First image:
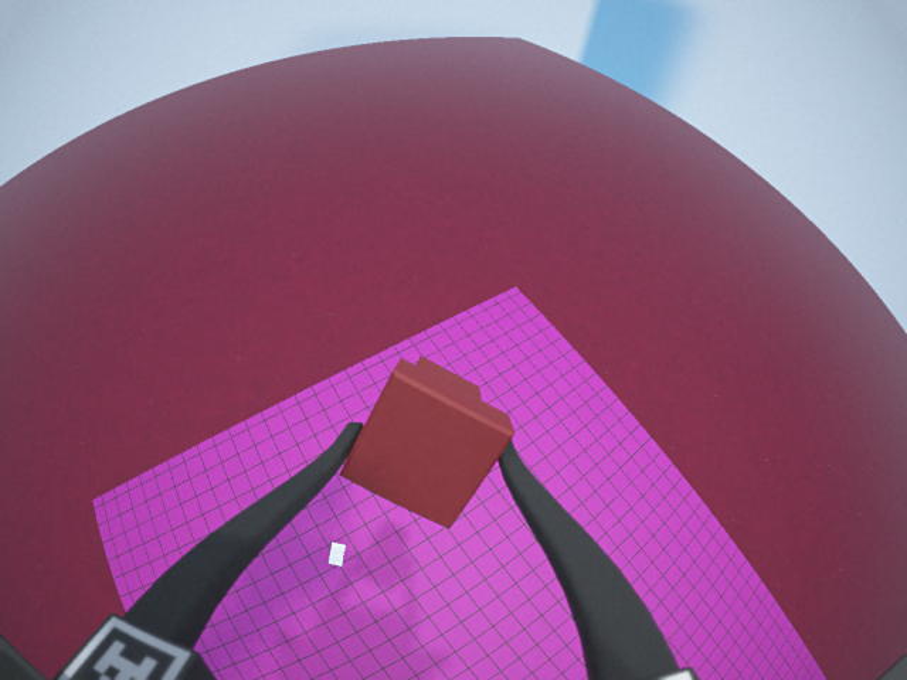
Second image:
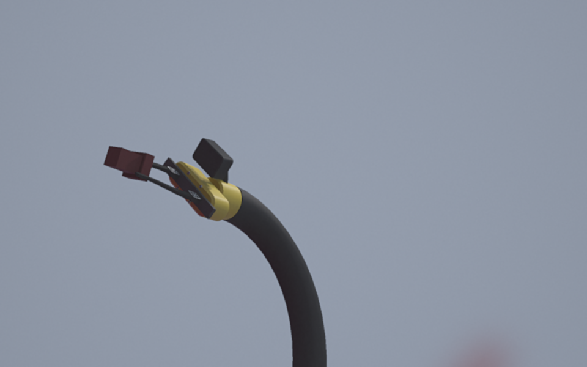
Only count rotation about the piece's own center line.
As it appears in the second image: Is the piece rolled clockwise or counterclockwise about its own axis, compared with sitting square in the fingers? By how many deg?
counterclockwise, 29°

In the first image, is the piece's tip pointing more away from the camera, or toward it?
away
